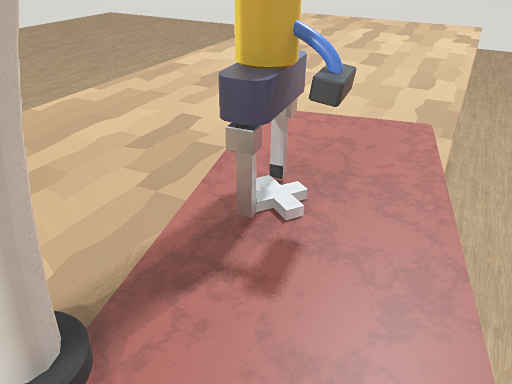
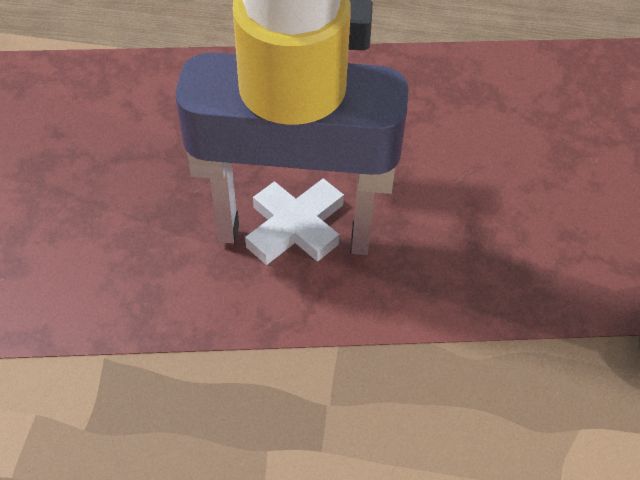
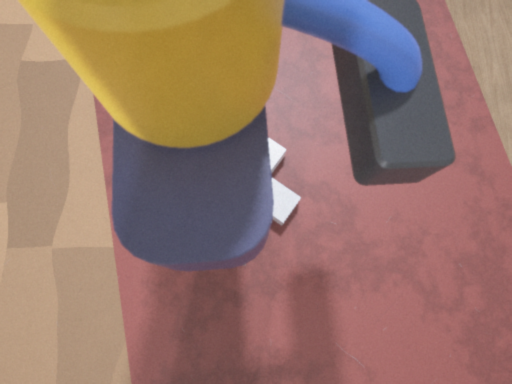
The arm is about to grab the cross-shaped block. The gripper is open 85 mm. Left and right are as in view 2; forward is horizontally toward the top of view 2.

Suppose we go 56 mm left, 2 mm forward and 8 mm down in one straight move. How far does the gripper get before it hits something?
About 10 mm
